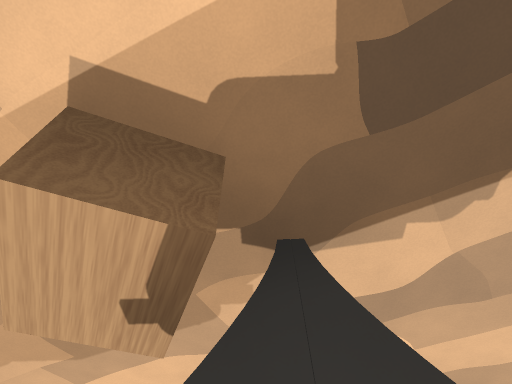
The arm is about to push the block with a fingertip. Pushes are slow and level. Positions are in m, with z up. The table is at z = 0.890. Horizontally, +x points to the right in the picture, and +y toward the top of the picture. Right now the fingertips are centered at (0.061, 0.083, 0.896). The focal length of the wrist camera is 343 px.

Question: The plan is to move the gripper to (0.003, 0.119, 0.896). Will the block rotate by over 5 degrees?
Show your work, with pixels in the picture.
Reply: The push goes from (289, 254) to (119, 176).
In the picture, it goes mostly left.
The center of mass is at (118, 240). Projected to the push's height, it's at (130, 214).
The push's line passes above the center of mass.
Pushing left, above the center of mass, turns it counterclockwise.
Answer: Yes.

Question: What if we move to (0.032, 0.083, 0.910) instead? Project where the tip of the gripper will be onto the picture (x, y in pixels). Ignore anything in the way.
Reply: (212, 281)

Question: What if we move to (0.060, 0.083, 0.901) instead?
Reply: (289, 263)

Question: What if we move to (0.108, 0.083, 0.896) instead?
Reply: (408, 253)

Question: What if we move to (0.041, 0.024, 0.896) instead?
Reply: (242, 337)
